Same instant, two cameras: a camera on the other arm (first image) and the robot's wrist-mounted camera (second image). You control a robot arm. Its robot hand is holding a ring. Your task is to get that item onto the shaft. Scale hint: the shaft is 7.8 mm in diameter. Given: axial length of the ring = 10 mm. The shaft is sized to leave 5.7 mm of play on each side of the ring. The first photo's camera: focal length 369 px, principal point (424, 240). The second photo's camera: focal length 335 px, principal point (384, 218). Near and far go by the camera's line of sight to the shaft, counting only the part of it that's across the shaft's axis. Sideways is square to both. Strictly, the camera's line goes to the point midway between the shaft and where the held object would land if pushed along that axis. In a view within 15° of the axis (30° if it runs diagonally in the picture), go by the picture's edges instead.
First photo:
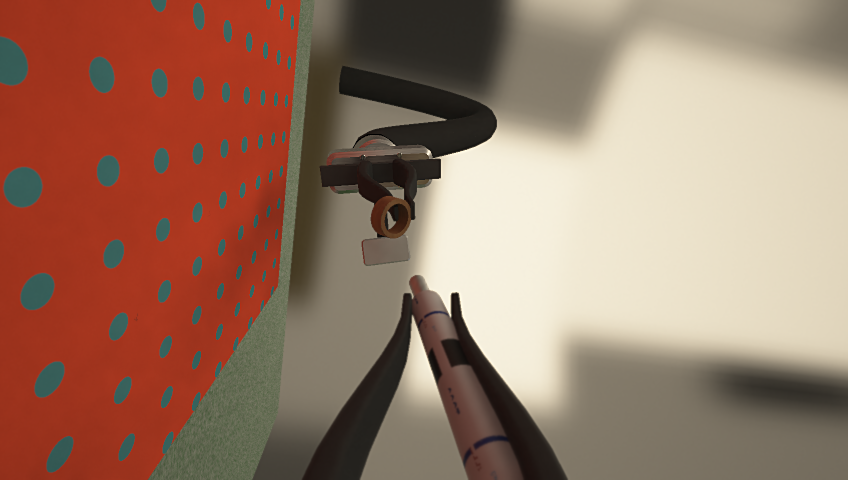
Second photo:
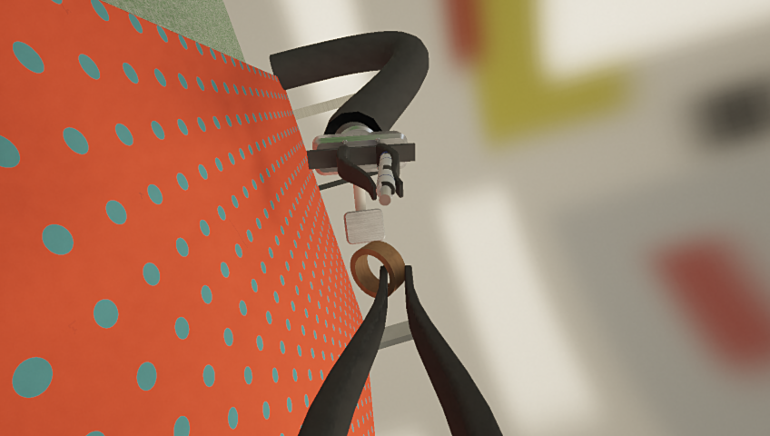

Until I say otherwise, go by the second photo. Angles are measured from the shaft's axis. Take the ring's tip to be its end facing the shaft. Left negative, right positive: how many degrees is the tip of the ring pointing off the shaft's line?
32°

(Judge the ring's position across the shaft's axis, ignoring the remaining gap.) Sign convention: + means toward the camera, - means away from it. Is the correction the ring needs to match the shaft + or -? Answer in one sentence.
The correction is +.

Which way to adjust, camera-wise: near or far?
Near.

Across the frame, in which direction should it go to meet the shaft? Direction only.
left
